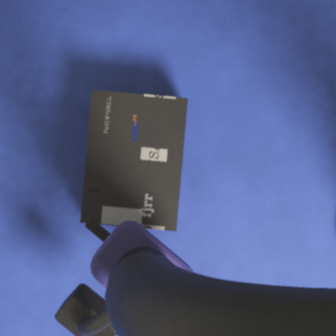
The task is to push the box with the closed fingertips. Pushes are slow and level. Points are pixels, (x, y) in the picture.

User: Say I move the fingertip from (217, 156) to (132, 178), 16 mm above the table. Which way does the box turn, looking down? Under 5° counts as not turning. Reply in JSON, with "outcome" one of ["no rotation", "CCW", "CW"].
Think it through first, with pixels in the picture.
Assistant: In the picture, it goes mostly left.
The center of mass is at (133, 160).
The push's line passes below the center of mass.
Pushing left, below the center of mass, turns it clockwise.
Answer: {"outcome": "CW"}
